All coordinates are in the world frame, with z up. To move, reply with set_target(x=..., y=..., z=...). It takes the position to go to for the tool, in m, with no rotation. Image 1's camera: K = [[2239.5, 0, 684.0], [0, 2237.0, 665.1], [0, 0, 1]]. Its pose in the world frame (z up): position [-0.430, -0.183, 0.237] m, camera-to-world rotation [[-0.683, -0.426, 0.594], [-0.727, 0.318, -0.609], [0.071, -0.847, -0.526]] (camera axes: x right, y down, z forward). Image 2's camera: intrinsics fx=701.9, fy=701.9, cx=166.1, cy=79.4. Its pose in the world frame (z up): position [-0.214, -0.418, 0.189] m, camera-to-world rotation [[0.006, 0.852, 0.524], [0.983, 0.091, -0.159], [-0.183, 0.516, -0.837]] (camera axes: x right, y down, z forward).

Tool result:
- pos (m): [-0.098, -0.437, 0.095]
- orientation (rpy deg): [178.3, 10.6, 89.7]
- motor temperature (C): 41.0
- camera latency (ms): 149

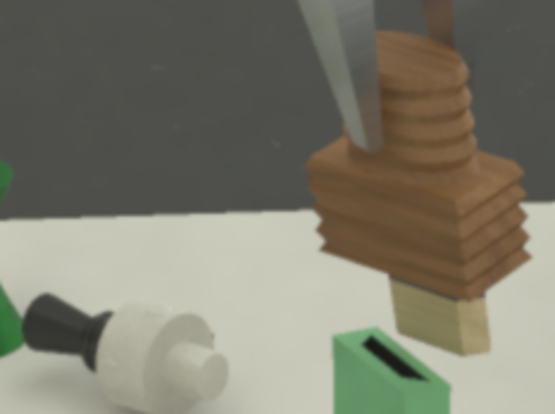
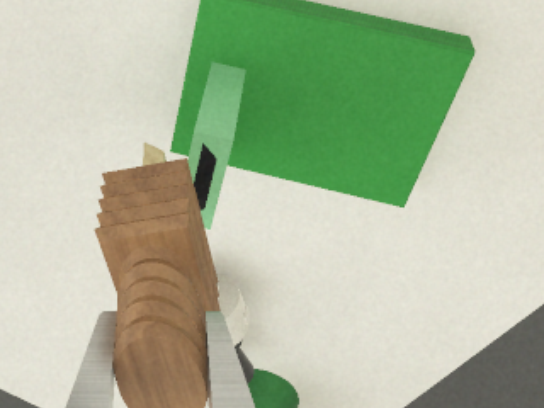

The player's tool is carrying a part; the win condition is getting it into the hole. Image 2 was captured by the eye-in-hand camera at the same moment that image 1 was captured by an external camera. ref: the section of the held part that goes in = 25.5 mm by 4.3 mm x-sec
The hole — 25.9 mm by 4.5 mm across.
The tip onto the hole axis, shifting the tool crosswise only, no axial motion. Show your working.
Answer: Now at [-0.098, -0.437, 0.095]
Move by [0.002, 0.010, 0.000]
x: -0.098 + 0.002 = -0.096
y: -0.437 + 0.010 = -0.427
z: 0.095 + 0.000 = 0.095
Answer: set_target(x=-0.096, y=-0.427, z=0.095)
